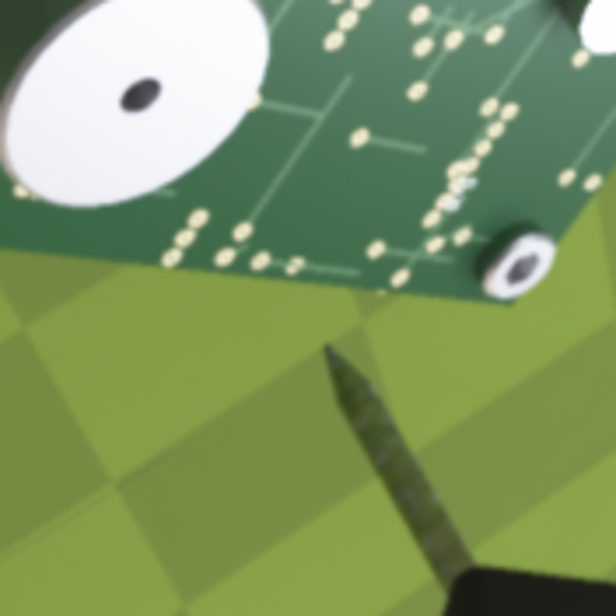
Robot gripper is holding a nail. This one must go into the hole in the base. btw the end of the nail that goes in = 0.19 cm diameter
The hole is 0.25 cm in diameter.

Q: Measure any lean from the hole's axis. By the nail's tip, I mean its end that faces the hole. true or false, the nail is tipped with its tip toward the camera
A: true

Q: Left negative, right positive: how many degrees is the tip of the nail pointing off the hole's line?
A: 5°

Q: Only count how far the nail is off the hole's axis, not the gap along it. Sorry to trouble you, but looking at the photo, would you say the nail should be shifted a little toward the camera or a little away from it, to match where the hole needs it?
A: away

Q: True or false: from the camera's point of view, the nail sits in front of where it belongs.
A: True

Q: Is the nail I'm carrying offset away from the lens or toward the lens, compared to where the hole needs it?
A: It's offset toward the lens.
